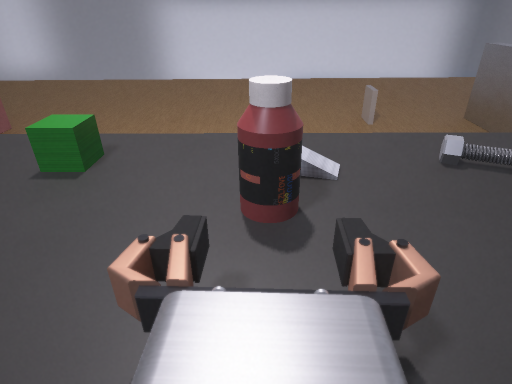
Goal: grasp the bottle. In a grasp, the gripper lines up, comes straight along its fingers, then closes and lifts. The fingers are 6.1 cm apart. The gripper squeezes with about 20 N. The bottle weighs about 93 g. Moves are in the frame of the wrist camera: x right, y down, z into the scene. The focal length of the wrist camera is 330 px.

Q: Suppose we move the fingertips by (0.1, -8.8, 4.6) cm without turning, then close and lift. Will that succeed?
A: No

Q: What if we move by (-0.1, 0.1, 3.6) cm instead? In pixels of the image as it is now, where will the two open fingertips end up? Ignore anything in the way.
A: (215, 225) and (318, 226)

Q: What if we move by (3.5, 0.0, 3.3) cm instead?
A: (276, 224) and (381, 226)

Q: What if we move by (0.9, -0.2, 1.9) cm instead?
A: (230, 223) and (343, 225)

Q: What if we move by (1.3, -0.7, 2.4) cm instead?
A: (238, 213) and (348, 215)
